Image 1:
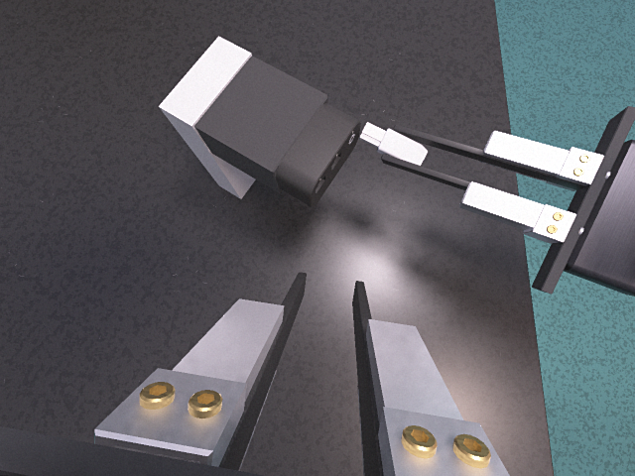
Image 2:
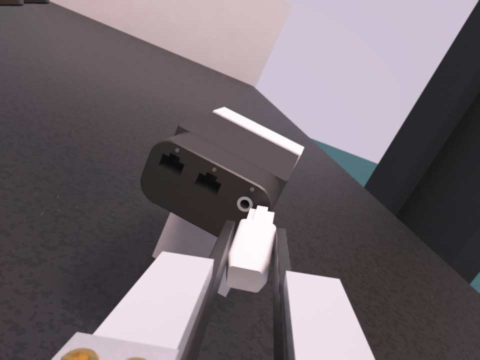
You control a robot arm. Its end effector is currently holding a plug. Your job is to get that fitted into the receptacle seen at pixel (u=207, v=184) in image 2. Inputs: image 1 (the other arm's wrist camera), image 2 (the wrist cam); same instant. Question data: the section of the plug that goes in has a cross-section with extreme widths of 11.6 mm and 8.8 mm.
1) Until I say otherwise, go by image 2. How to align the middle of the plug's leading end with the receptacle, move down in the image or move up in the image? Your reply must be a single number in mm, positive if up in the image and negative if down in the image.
12.8

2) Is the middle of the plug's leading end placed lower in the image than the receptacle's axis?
Yes

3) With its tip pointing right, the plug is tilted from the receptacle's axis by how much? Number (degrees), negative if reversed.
-3

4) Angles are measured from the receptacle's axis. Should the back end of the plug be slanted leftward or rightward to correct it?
It should be slanted leftward.

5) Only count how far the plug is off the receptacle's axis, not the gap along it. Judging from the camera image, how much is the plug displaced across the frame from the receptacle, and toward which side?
27.9 mm toward the right

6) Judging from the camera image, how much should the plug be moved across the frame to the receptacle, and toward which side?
27.9 mm toward the left

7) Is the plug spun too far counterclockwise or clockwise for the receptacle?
Counterclockwise

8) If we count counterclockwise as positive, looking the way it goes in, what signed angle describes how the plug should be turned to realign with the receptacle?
-17°

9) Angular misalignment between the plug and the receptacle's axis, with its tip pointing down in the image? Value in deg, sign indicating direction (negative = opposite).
-9
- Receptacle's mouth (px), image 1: (336, 161)
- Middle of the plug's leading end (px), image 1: (363, 130)
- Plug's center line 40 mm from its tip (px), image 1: (413, 155)
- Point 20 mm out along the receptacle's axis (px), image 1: (361, 175)
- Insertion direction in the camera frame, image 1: [-0.84, -0.51, 0.16]
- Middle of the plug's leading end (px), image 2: (261, 216)
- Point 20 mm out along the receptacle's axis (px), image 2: (193, 196)
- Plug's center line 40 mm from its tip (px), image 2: (247, 267)
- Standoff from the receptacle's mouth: 3.5 mm
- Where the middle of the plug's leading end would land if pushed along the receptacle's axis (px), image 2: (262, 213)
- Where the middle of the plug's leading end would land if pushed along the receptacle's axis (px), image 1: (358, 128)

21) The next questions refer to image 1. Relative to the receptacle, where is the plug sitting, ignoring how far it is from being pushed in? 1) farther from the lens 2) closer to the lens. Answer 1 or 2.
1

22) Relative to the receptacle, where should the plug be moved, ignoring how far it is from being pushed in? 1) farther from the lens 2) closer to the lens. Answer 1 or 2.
2

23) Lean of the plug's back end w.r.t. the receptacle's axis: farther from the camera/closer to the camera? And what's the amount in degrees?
Farther, 9°
